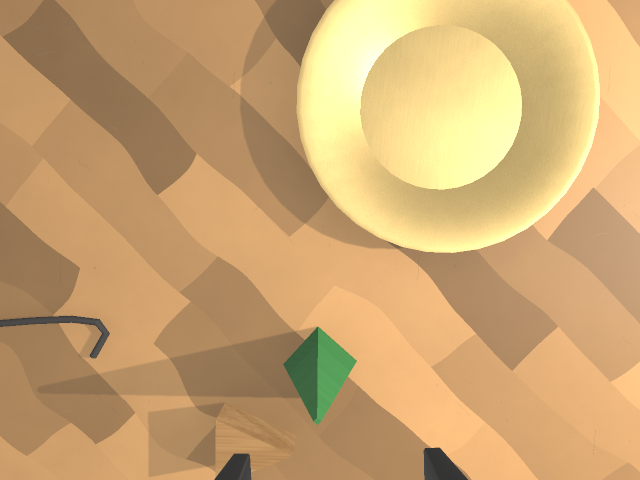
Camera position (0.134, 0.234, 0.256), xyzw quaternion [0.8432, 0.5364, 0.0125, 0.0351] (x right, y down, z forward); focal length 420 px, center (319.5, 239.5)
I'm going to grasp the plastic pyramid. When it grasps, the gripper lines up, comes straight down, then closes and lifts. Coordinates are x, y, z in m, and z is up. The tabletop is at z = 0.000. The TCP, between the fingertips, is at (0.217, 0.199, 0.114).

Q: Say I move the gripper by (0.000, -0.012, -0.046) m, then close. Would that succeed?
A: Yes.

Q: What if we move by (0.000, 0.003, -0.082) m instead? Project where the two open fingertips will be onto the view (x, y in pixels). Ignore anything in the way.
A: (282, 374) and (394, 371)

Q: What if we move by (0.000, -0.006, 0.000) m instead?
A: (235, 475) and (407, 470)
